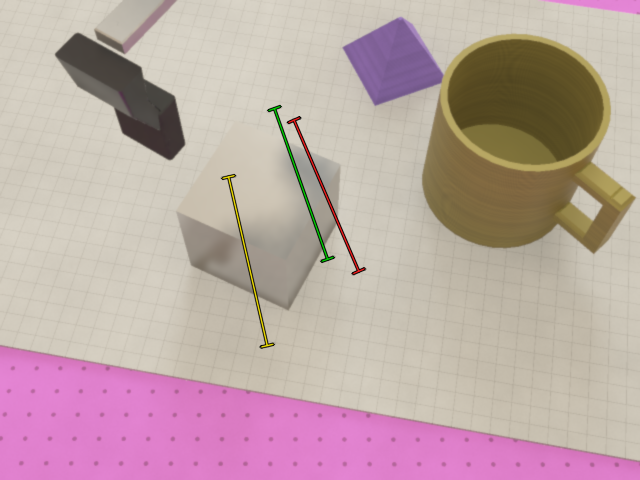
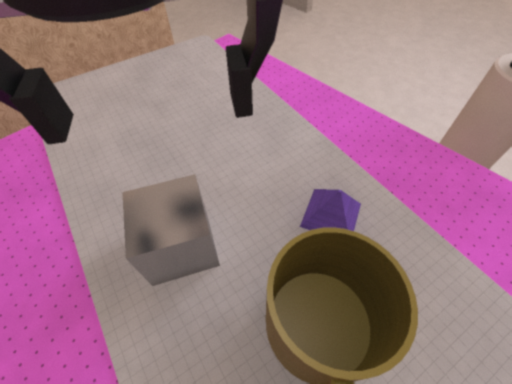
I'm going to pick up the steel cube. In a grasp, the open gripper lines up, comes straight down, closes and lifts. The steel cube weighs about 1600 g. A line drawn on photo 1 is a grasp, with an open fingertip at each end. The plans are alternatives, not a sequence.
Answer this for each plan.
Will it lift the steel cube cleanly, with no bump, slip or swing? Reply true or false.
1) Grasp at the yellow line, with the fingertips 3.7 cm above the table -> false
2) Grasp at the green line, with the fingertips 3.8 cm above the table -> false
